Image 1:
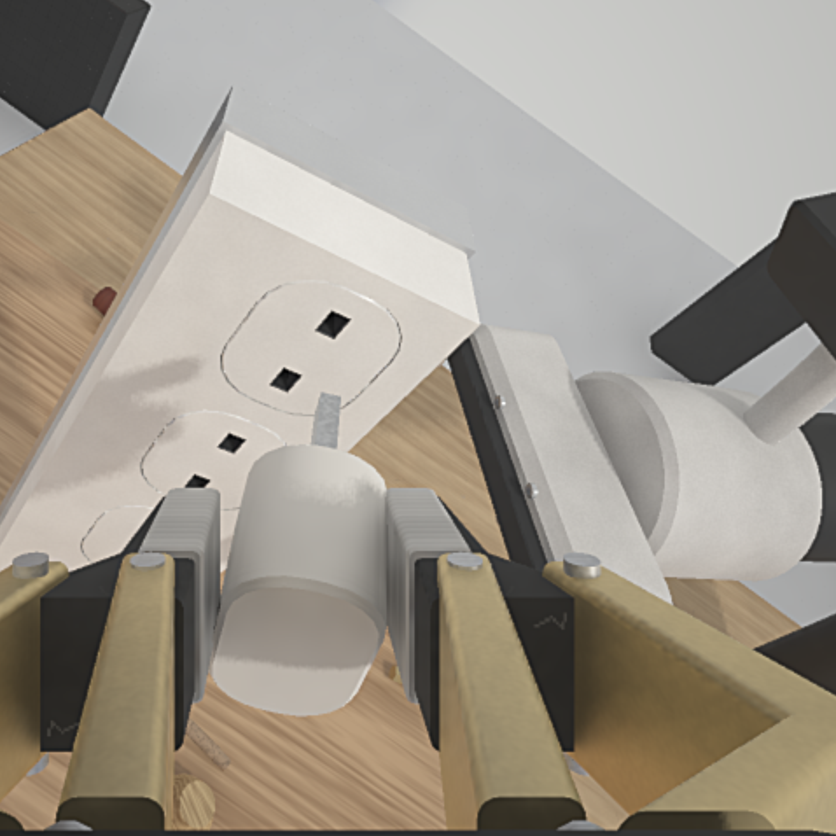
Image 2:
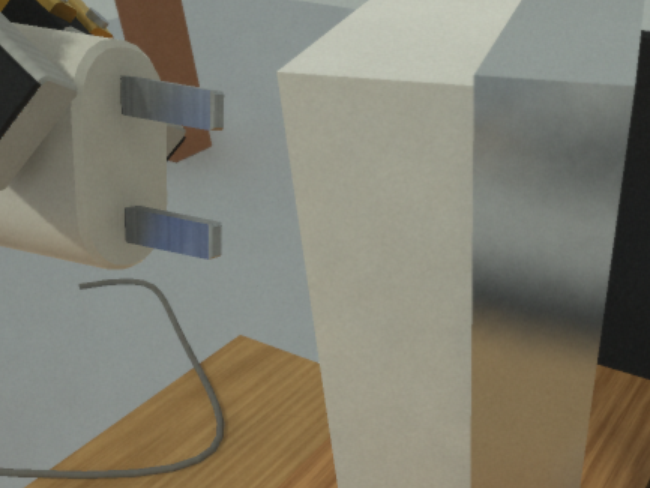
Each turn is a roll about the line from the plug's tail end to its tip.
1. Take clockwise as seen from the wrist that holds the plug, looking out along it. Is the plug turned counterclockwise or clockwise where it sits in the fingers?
clockwise
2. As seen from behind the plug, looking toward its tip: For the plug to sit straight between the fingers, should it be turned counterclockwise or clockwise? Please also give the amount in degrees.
11° counterclockwise
